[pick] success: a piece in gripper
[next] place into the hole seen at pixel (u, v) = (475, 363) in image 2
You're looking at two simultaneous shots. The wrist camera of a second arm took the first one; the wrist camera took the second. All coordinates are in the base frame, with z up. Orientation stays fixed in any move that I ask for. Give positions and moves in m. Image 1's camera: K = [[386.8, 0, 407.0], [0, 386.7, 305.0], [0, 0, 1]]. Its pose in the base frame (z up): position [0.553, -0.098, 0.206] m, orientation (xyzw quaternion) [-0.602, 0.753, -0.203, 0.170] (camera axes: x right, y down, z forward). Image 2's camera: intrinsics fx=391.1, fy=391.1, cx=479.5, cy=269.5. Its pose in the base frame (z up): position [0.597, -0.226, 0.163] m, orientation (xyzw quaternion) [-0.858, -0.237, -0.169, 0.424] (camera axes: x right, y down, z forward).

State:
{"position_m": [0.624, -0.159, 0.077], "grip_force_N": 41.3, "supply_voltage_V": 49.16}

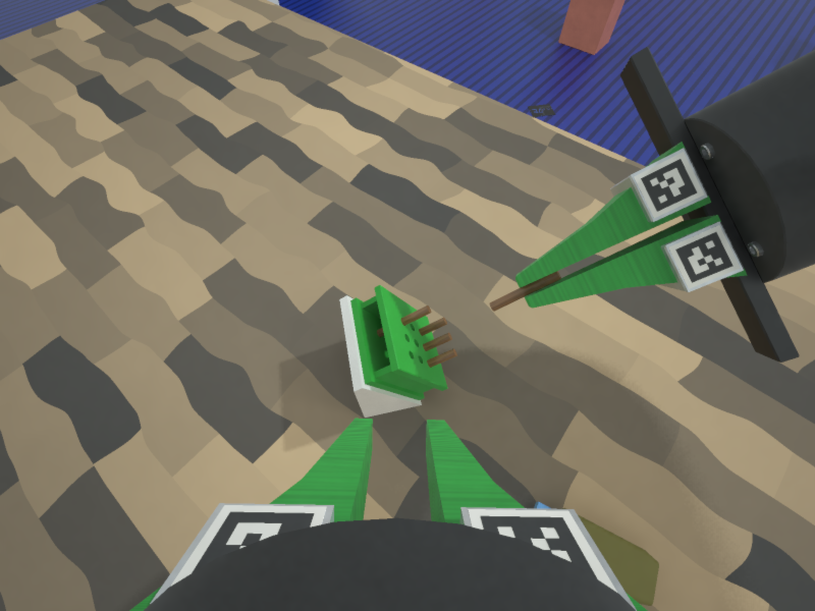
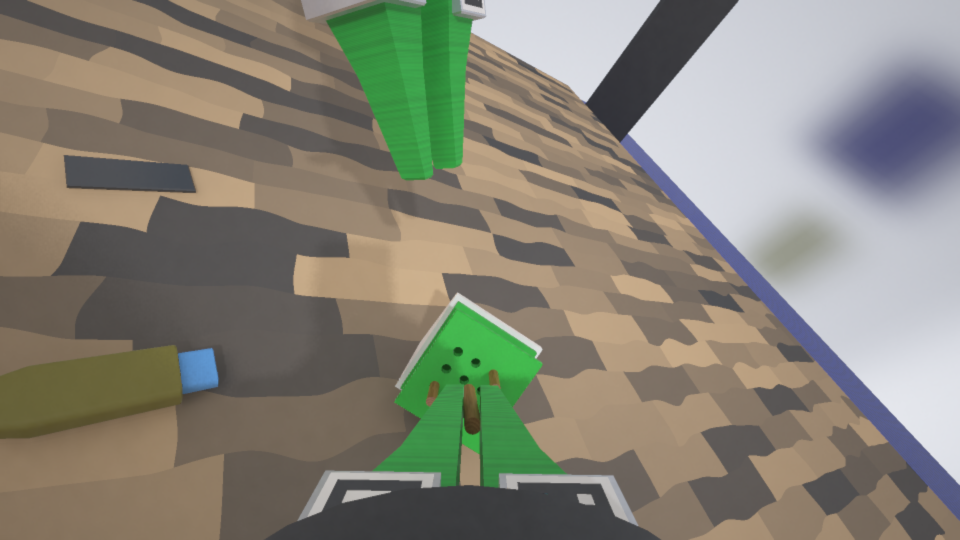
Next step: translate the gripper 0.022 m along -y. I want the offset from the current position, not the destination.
[0.000, -0.022, 0.000]
